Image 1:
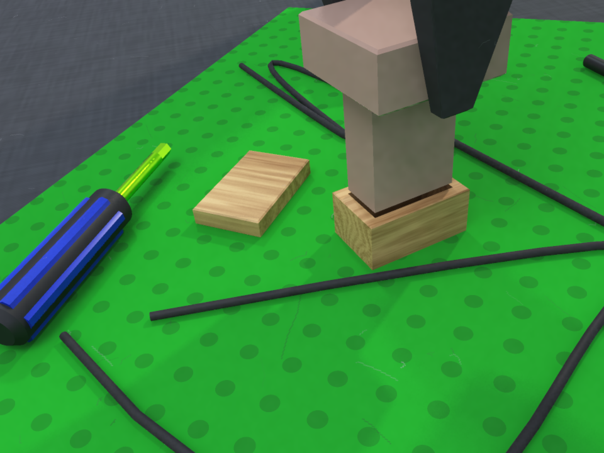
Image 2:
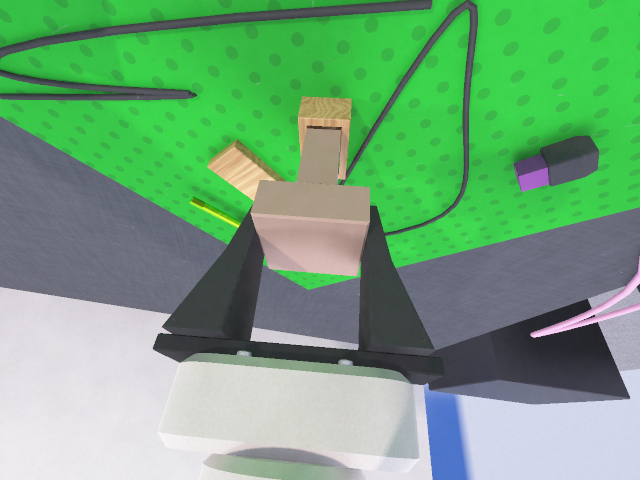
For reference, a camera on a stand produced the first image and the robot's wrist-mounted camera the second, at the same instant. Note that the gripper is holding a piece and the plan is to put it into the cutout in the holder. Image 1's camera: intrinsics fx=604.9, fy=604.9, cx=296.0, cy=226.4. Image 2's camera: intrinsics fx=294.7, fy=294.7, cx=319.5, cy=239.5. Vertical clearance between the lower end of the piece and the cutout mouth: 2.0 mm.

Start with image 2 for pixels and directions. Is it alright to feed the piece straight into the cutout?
Yes. It's lined up and straight, so slide it straight in.

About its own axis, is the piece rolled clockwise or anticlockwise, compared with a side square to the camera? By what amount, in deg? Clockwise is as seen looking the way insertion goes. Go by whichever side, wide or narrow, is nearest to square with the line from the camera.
Anticlockwise, 6°
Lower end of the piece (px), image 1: (399, 186)
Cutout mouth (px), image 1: (400, 190)
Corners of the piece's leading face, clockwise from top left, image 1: (348, 189), (422, 162), (451, 182), (374, 213)
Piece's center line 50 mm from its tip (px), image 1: (399, 61)
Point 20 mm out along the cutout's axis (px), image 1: (400, 145)
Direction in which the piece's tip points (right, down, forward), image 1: [0.10, 0.80, 0.59]
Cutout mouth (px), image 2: (323, 152)
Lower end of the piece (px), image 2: (323, 154)
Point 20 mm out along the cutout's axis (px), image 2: (321, 176)
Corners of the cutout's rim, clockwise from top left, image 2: (306, 125), (341, 127), (338, 174), (308, 172)
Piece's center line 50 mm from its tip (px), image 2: (314, 222)
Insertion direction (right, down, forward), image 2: [0.08, -0.84, 0.54]
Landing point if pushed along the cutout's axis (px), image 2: (323, 152)
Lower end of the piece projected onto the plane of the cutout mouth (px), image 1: (399, 190)
